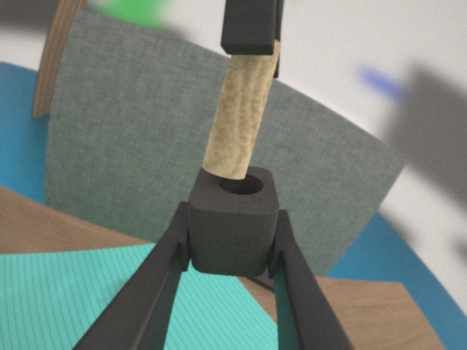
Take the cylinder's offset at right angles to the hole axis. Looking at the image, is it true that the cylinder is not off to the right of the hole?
Yes
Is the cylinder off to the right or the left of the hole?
It's off to the left.
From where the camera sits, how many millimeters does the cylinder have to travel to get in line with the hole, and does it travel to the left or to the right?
8.3 mm, to the right
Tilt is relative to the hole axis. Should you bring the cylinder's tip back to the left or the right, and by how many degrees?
The right, 11°
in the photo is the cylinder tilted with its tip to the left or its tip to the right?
left
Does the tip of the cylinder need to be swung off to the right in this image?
Yes.
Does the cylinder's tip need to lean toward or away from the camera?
It needs to lean away from the camera.
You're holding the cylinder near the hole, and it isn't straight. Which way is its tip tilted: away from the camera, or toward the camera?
toward
